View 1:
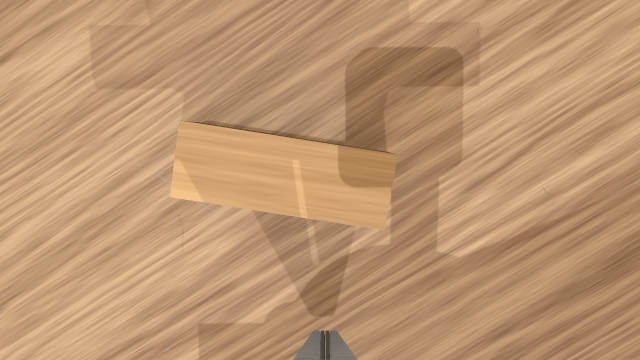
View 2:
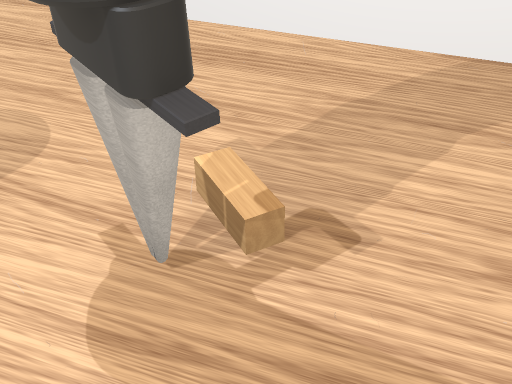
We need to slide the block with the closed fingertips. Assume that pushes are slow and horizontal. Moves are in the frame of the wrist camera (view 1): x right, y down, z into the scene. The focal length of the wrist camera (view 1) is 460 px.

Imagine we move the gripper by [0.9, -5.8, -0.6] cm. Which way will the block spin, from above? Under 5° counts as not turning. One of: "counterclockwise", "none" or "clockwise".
counterclockwise
